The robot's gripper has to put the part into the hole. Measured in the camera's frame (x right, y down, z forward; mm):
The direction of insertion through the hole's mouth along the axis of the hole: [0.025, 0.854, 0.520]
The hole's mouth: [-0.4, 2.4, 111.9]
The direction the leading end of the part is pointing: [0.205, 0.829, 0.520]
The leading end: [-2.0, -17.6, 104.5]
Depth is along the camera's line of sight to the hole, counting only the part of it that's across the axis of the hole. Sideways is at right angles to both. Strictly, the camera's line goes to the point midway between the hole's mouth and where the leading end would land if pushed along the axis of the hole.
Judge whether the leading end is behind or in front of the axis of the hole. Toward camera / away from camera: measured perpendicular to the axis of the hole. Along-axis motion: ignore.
behind
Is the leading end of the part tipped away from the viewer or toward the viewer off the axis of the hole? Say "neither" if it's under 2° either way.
neither
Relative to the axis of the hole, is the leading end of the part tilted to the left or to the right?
right
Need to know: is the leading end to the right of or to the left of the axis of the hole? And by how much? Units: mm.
0.9 mm left
